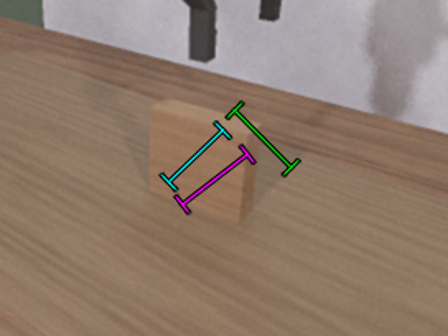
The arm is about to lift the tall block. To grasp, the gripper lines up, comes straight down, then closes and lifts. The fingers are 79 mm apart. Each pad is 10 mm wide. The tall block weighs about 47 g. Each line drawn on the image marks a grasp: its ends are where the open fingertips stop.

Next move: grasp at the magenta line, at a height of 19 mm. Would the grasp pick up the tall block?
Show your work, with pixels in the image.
Open fingertips: (182, 204) and (247, 154)
Way in: clear.
The fingers overlap it by 42 mm from their tips.
Width at the pads: 19 mm
Once gripped, the pads press on it head-on.
Weight: about 47 g
Center of mass: (202, 159), 10 mm horizontally from the middle of where it's gripped
The pads can hold that.
Answer: Yes.
